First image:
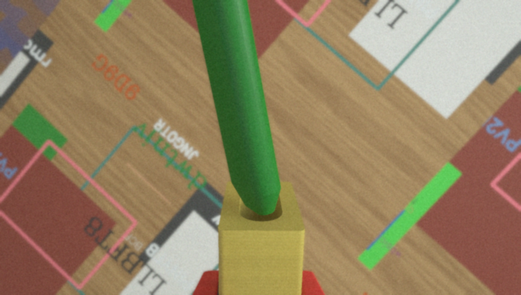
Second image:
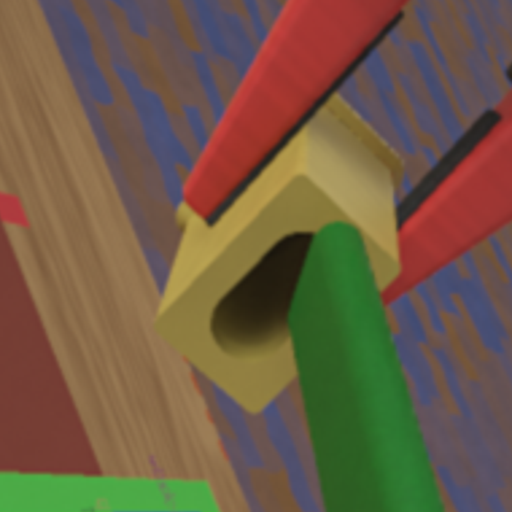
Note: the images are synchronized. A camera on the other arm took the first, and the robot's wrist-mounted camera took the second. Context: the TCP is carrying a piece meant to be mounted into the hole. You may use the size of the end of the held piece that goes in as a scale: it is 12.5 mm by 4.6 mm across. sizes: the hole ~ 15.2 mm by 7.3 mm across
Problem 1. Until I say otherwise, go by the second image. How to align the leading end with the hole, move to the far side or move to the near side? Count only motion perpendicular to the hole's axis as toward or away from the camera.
far side
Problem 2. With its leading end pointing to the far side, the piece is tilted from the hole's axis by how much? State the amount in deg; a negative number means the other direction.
-8.3
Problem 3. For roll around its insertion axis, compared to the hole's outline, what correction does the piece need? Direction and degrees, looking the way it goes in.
Clockwise 26.0°
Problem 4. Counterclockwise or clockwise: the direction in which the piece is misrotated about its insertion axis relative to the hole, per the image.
counterclockwise
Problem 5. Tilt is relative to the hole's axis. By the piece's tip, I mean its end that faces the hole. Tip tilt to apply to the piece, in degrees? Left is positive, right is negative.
-8.2°
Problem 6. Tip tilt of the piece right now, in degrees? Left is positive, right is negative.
+8.2°
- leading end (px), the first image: [259, 207]
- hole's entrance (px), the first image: [260, 202]
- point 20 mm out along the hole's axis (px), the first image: [262, 89]
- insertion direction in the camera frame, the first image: [-0.02, 0.97, 0.26]
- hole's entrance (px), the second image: [276, 297]
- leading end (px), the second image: [320, 263]
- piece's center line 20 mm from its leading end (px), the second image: [346, 370]
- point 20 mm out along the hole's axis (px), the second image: [266, 372]
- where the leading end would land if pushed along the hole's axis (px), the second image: [320, 258]
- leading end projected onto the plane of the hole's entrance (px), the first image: [258, 216]
